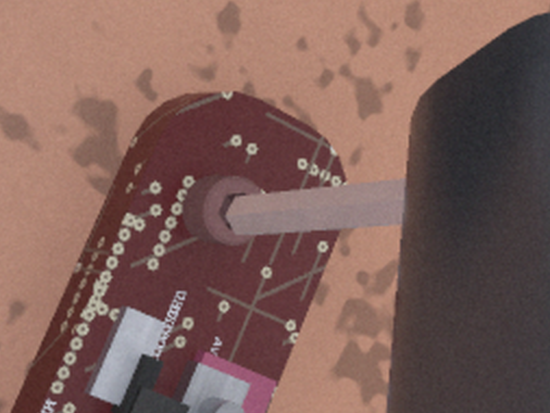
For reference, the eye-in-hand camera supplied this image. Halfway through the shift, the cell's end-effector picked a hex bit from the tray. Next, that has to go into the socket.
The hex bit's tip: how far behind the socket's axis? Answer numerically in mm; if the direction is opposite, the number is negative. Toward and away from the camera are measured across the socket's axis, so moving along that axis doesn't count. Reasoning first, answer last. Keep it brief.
Tip at (243, 215), socket at (236, 211)
Gap along the axis ≈ 22.5 mm
Pushed straight in, it lands at (148, 206)
Its miss has a component of 87.9 px toward the viewer
Scale that way ≈ 8.56 px/mm
Offset = 87.9 / 8.56 = 10.3 mm
Final answer: -10.3
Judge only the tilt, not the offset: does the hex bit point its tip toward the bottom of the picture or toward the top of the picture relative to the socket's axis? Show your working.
Tip at (243, 215)
20 mm back along its center line: (356, 205)
If it were straight, that would be at (349, 226)
The difference has a component of 20.7 px toward the top of the picture
At about 11.7 px/mm, that's 20.7 / 11.7 = 1.8 mm
Its rear end leans asin(1.8 / 20) = 5° that way, so its tip points toward the bottom of the picture
Final answer: down
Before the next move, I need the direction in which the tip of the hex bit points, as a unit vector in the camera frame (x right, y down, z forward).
[-0.62, 0.08, 0.78]
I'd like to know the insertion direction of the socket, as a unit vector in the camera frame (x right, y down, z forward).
[-0.59, -0.01, 0.81]
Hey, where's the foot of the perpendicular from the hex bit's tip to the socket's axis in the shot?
(338, 220)
